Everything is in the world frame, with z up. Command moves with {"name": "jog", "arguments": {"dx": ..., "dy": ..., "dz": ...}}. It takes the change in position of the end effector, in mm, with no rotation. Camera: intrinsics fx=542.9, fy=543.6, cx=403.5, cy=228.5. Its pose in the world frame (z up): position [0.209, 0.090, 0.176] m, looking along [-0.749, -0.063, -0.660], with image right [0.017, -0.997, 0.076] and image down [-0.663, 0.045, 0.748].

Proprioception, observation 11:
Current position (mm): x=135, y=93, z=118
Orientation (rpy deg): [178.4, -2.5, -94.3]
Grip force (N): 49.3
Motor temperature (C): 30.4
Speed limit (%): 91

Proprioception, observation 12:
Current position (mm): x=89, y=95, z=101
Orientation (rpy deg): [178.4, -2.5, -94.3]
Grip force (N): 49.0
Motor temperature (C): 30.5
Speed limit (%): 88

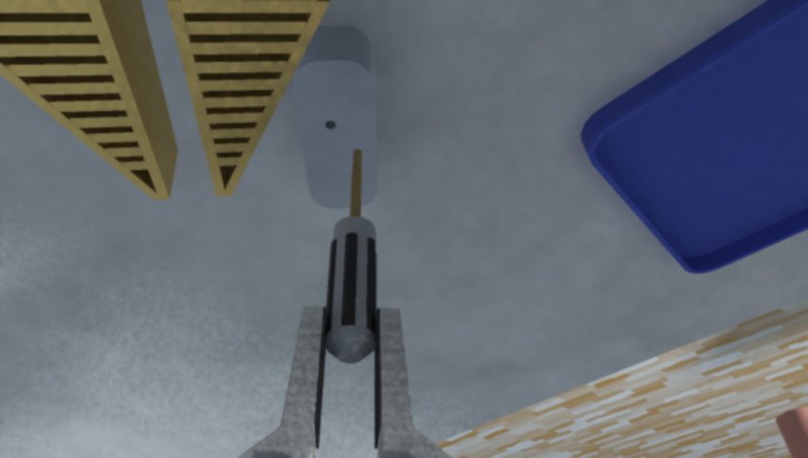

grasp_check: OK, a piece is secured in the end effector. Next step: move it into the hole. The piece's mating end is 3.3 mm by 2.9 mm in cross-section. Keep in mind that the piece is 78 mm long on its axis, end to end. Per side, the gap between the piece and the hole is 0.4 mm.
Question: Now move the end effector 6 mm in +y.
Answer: {"name": "jog", "arguments": {"dx": 0, "dy": 6, "dz": 0}}

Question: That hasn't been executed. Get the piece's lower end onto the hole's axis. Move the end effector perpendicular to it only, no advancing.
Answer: {"name": "jog", "arguments": {"dx": 3, "dy": 9, "dz": 0}}
